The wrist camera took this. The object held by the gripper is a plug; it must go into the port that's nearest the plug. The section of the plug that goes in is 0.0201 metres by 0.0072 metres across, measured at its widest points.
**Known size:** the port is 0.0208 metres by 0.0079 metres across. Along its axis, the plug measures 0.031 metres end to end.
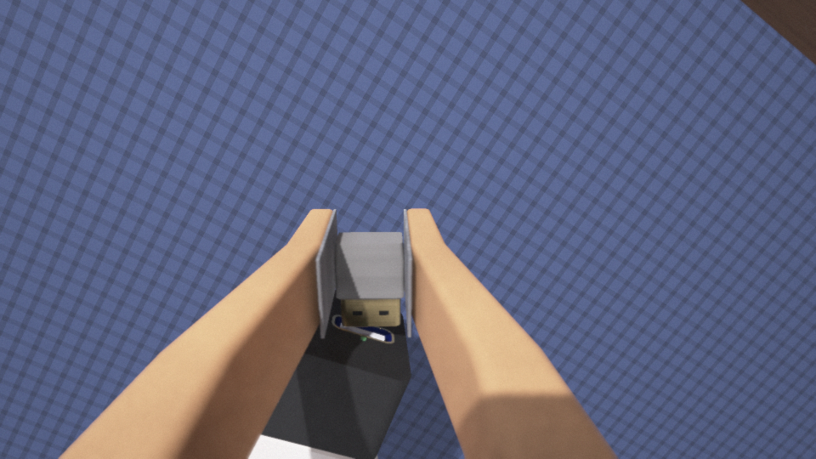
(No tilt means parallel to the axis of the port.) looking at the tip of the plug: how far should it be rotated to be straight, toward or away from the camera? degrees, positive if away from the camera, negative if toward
-7°
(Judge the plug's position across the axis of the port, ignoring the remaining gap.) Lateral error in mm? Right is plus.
1.5 mm
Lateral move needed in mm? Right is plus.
-1.5 mm
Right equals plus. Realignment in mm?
-1.5 mm
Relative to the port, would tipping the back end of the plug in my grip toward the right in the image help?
Yes
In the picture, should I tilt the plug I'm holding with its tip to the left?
Yes
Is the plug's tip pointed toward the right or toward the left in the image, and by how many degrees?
Toward the right, 20°
